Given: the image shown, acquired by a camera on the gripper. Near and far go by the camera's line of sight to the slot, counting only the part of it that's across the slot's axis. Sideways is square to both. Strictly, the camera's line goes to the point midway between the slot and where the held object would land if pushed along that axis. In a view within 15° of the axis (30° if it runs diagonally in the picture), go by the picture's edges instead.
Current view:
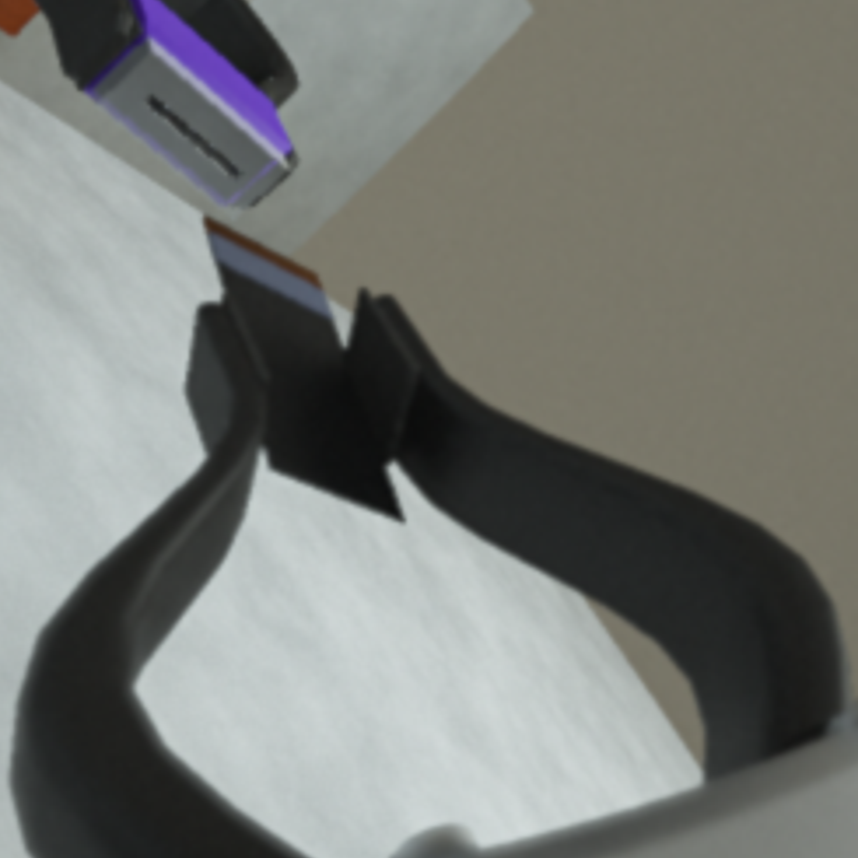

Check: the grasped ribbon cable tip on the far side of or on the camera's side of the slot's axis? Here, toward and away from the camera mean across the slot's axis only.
Far side

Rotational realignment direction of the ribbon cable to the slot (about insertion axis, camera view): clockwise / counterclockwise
clockwise

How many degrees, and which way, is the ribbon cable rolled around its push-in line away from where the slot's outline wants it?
11° counterclockwise.

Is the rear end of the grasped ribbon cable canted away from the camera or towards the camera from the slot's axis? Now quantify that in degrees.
0 degrees

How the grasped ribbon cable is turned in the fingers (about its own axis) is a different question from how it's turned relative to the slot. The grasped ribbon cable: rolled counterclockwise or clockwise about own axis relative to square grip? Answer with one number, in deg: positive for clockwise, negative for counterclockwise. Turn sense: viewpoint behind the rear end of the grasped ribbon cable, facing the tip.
28

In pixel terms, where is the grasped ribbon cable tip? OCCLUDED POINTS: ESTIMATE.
[261, 247]

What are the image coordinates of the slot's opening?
[195, 139]

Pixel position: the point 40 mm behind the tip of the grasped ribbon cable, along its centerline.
[331, 466]

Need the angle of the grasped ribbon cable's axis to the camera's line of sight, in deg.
38 degrees

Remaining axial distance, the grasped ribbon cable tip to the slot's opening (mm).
26.1 mm

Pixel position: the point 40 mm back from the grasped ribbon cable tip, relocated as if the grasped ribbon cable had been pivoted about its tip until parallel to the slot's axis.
[331, 466]
